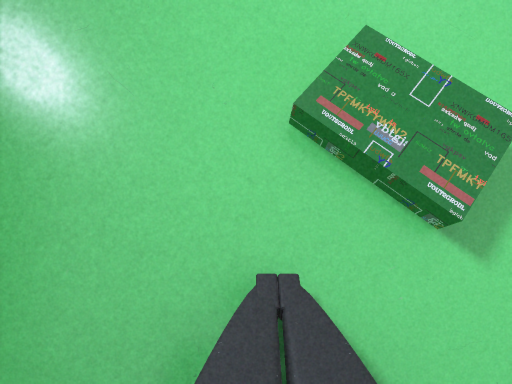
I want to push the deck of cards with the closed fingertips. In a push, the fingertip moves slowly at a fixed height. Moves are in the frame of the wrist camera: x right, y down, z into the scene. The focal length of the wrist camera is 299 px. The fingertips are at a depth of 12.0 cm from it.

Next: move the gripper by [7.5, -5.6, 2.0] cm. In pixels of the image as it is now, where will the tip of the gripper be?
[434, 146]

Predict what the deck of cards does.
It slides, and turns counterclockwise by about 35° (seen from above).
